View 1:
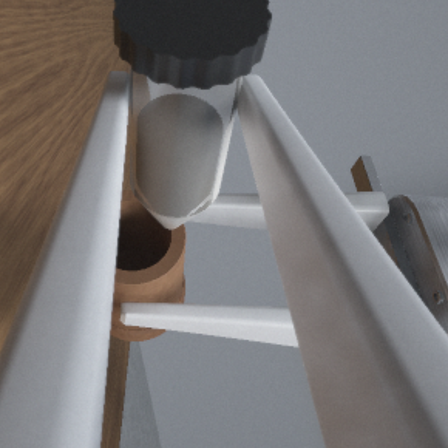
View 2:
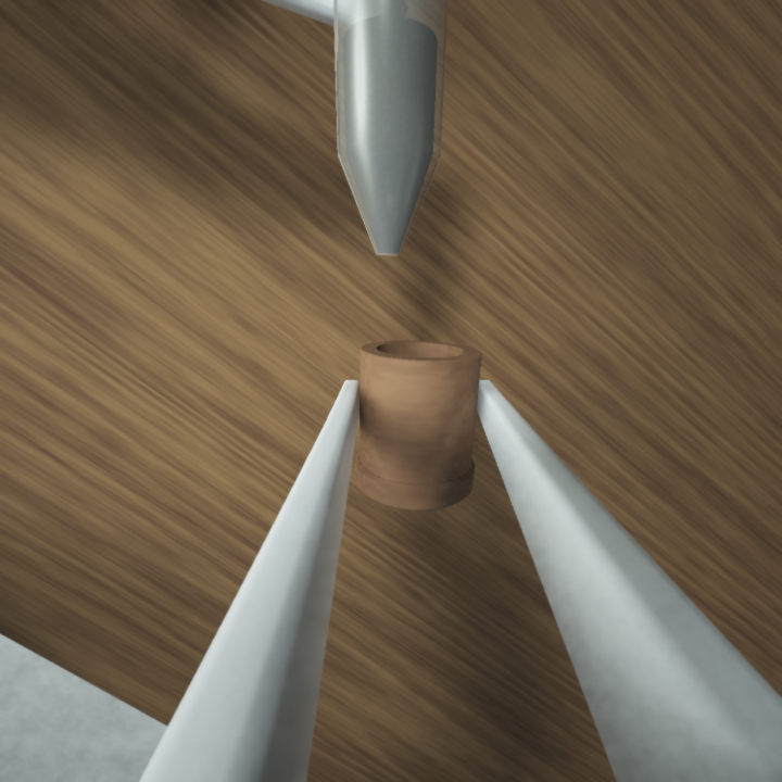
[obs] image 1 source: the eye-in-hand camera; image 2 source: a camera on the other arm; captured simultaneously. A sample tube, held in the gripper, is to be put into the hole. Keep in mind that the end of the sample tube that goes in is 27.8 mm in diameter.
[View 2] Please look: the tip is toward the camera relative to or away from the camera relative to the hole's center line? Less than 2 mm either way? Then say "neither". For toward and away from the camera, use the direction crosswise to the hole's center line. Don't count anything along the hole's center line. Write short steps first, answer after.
View 2: tip at [388, 255], hole at [420, 349]
View 1: tip at [170, 220], hole at [132, 233]
Let g be the gap along the axis, d the offset away from view 2's camera, and s the offset to the right in view 2
s ≈ -11.4 mm
In view 2 it looks 26.7 mm out along the axis: 0.99 g + 0.16 d + 0.01 s = 26.7
In view 1 it looks 13.1 mm across the axis (right is positive): -1.0 d + 0.09 s = 13.1
Solving: g = 29.4 mm, d = -14.1 mm
Answer: Toward
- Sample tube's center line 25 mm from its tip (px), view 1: [174, 177]
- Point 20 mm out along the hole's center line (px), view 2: [423, 289]
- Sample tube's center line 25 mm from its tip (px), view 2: [389, 157]
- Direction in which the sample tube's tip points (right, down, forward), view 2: [-0.01, 0.95, 0.31]
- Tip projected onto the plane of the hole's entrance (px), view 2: [385, 355]
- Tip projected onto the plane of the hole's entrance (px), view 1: [168, 262]
